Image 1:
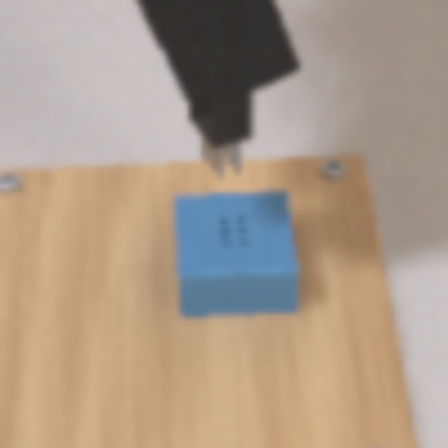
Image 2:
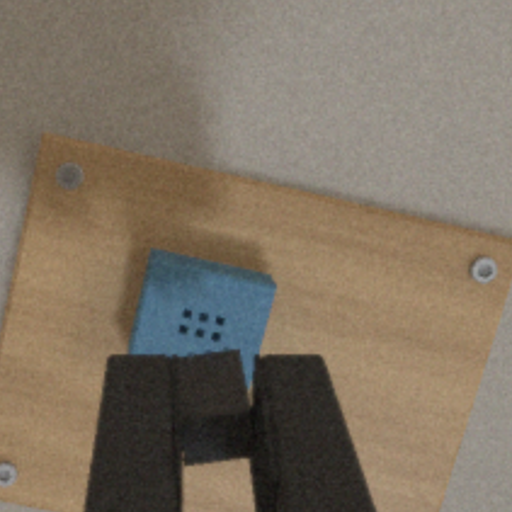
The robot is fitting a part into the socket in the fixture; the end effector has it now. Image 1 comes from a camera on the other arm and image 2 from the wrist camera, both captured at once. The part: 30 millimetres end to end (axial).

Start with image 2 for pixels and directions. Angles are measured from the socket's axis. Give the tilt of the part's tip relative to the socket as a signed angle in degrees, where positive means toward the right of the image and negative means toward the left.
+2°
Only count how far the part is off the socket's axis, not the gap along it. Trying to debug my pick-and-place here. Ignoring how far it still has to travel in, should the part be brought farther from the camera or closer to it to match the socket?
Closer
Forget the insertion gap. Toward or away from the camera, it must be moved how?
Toward the camera
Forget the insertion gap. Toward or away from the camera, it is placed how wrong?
Too far away from the camera
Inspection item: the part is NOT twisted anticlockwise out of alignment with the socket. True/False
False
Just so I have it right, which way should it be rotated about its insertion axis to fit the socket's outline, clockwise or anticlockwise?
Clockwise
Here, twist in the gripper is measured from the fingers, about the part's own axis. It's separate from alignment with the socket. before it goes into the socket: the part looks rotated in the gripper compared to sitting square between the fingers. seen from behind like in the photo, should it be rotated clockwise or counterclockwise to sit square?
clockwise
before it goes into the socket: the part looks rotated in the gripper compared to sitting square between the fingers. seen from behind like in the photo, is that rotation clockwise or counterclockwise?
counterclockwise
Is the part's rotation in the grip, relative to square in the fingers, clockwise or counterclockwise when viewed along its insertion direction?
Counterclockwise
